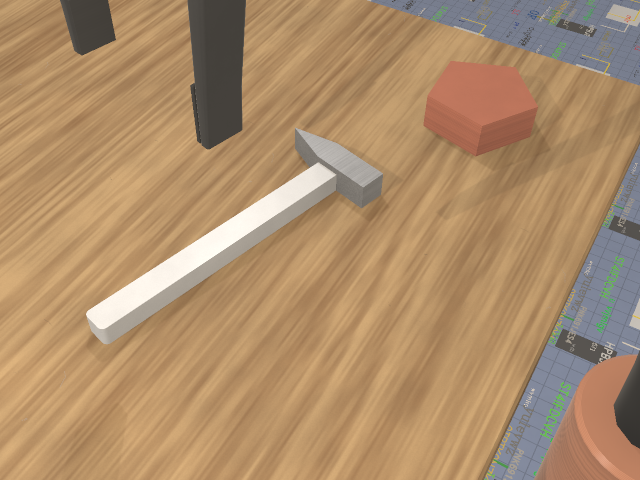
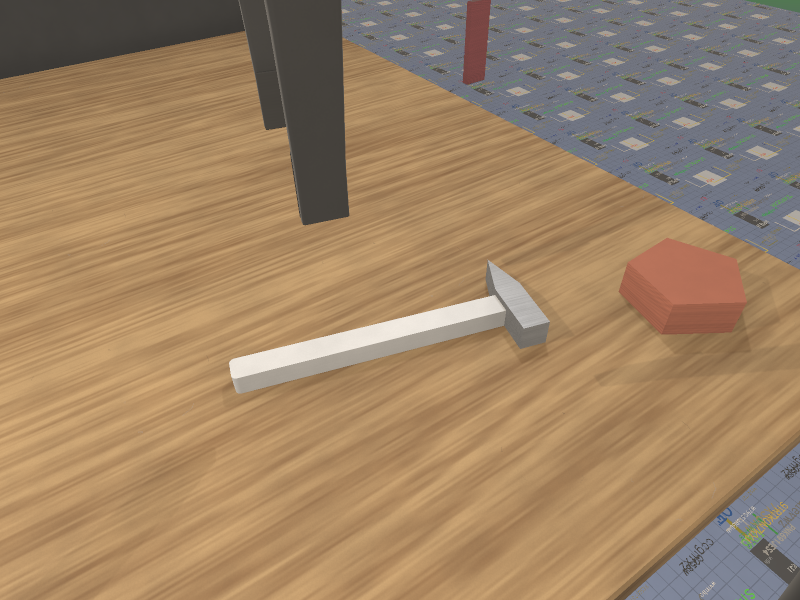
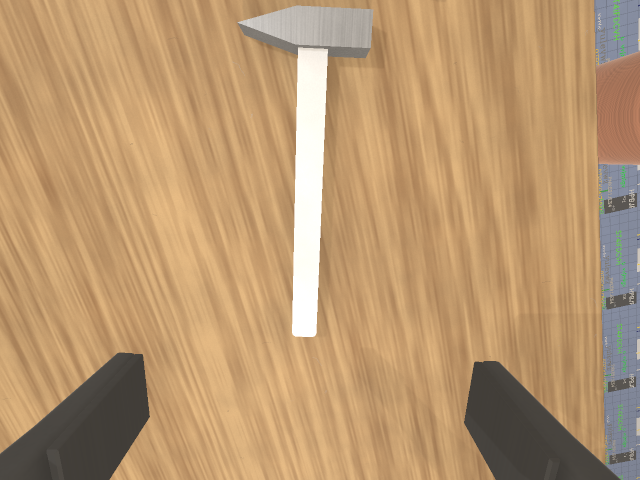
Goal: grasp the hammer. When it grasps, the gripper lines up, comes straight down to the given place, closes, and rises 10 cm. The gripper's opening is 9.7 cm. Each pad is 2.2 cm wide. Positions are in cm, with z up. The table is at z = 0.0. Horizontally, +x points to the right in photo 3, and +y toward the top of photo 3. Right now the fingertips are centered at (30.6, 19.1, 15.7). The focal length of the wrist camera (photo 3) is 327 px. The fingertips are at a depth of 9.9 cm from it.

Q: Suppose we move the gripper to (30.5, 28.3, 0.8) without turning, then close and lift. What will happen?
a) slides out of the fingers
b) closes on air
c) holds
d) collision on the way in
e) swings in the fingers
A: c

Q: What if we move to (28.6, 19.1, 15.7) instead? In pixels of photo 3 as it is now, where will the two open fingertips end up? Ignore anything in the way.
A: (79, 386) and (402, 392)
